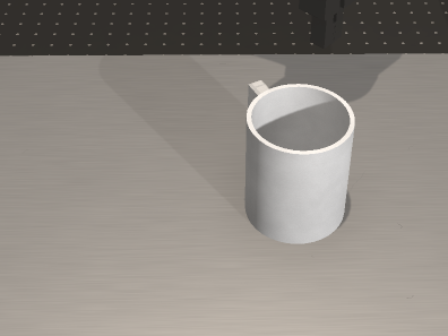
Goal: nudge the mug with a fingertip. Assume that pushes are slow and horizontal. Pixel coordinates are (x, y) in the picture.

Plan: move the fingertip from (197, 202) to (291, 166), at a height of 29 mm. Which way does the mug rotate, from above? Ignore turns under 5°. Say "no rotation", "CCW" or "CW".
CW
